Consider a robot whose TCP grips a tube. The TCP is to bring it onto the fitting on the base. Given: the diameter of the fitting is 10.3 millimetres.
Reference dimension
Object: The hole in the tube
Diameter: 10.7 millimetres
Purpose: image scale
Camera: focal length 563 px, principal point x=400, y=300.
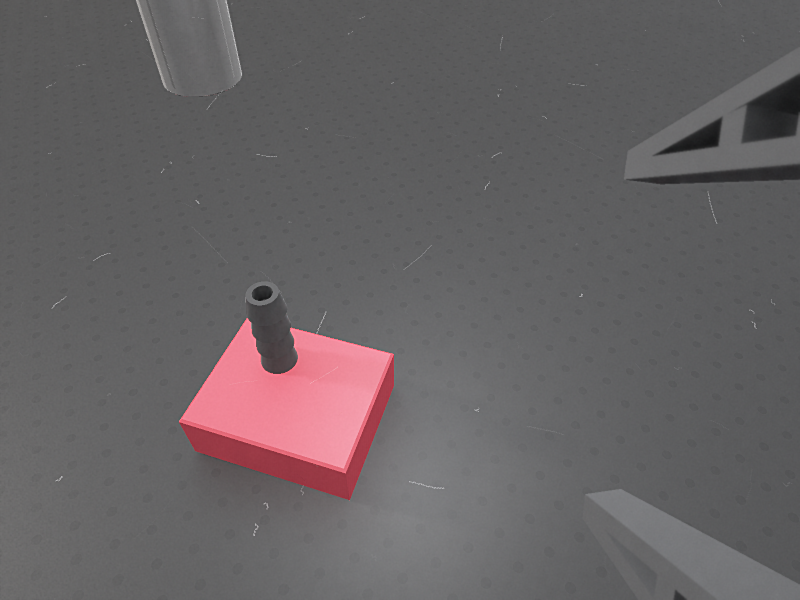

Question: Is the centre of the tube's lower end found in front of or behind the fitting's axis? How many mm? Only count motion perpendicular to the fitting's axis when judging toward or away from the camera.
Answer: 2 mm behind
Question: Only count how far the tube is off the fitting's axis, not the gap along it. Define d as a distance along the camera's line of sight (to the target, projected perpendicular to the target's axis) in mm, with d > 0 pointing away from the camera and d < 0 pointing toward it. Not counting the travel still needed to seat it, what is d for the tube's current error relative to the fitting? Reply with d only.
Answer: 2
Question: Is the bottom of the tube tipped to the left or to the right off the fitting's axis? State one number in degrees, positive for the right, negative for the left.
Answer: 0
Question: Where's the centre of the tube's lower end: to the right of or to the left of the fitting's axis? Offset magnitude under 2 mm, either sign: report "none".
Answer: none
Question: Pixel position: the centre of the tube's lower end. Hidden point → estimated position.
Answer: x=203, y=79
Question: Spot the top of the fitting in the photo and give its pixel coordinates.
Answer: x=262, y=293
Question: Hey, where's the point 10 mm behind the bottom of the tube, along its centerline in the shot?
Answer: x=187, y=19
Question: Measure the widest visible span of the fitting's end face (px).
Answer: 34
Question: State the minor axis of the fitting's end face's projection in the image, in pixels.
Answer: 23
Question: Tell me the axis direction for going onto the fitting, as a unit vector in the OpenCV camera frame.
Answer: [0.00, 0.67, 0.74]
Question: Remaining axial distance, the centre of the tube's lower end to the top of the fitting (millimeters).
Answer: 53 mm
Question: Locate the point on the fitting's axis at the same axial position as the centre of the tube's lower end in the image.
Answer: x=207, y=83
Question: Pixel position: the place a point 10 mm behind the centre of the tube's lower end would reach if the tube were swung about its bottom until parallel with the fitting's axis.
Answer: x=187, y=19
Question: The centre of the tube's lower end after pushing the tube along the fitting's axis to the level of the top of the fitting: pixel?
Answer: x=259, y=288
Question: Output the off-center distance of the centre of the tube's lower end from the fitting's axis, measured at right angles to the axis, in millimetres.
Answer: 2
